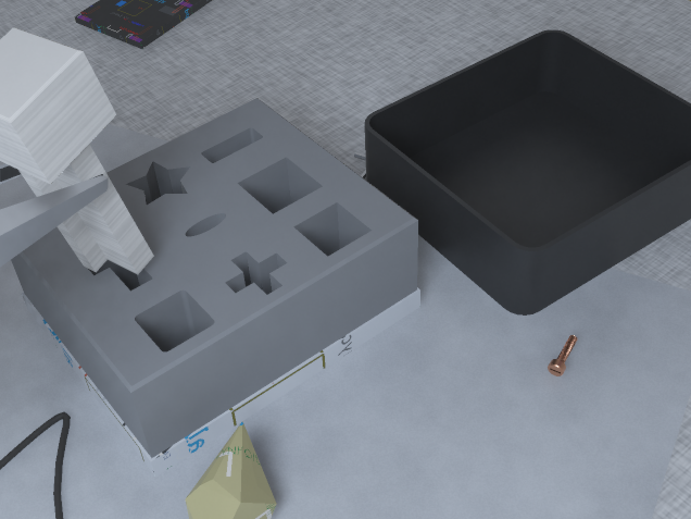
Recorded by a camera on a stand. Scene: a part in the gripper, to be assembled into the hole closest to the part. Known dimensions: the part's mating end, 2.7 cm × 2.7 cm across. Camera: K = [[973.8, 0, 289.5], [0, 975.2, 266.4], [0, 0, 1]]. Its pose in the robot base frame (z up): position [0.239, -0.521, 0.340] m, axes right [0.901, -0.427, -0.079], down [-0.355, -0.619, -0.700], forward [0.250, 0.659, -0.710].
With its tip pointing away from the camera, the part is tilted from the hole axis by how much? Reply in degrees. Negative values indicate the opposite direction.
+4
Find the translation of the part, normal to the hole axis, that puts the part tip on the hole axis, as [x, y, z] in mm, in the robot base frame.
[-1.0, -1.6, 0.0]
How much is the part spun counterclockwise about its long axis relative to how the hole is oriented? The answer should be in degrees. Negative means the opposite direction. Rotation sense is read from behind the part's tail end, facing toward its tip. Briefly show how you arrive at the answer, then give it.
Across its tip, its midline runs from (106, 276) to (143, 235)
Matched to the hole, that would run from (101, 273) to (148, 238)
So it's rolled about 16° counterclockwise
Answer: +16
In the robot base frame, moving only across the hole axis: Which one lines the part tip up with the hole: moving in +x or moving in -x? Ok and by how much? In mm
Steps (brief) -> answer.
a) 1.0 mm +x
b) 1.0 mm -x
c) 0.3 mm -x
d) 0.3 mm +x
Move right ≈ -0.8 mm, along [0.99, -0.13, 0.00]
Move away from the camera ≈ -1.7 mm, along [0.13, 0.99, 0.00]
x: -0.8 × 0.99 + -1.7 × 0.13 = -1.0 mm
Answer: b
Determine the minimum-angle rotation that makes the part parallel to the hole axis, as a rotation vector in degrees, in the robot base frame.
[-2, 11, 0]
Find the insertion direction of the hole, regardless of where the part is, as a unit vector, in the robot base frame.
[0.00, 0.00, -1.00]
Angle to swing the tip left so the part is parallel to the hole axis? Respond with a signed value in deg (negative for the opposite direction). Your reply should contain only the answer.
+11
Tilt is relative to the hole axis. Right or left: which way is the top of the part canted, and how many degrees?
Left, 11 degrees
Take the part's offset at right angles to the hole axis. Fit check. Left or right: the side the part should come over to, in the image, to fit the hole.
Left
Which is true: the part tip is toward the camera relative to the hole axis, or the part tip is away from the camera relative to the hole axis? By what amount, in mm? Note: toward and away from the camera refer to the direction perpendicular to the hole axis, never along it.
1.7 mm away
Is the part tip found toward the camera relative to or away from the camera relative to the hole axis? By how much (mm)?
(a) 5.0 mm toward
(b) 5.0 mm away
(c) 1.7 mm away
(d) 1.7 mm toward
c
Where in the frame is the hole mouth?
(126, 267)
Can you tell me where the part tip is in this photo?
(125, 255)
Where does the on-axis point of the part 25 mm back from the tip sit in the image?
(103, 220)
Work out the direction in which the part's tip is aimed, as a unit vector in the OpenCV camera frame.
[0.24, 0.59, 0.77]
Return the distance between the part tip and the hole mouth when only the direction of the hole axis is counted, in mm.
5.9
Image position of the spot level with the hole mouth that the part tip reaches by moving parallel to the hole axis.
(127, 264)
